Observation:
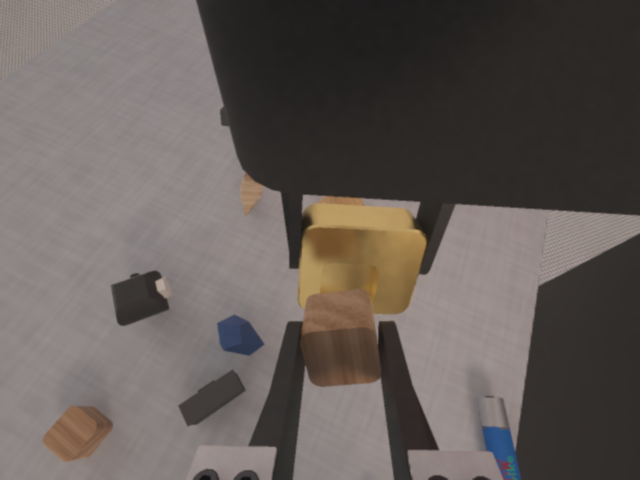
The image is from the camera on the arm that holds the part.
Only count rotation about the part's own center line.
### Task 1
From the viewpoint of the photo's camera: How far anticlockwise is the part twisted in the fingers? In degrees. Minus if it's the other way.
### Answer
7
